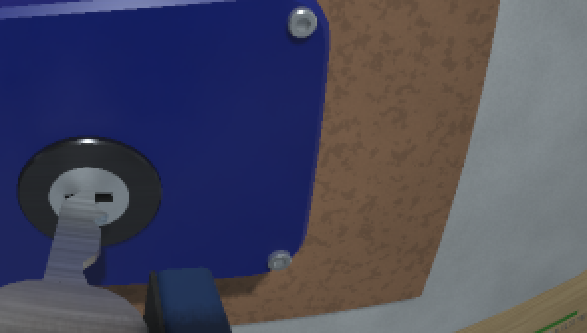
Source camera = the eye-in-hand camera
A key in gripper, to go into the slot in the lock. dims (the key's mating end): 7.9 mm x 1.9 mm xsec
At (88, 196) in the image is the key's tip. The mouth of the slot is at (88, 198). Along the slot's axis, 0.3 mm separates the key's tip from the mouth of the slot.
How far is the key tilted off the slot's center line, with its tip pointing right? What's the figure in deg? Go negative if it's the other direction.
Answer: 6

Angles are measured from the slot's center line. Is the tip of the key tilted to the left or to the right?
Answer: The tip is tilted to the right.

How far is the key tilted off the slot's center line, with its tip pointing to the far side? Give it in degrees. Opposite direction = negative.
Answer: -1

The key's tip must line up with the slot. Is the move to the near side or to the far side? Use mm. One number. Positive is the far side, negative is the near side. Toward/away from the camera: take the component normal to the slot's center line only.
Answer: 1

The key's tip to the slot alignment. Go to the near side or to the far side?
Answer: far side
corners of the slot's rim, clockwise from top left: (64, 194), (112, 192), (113, 201), (65, 204)
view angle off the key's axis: 43°
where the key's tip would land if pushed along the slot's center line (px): (88, 195)
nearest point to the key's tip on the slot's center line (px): (88, 199)
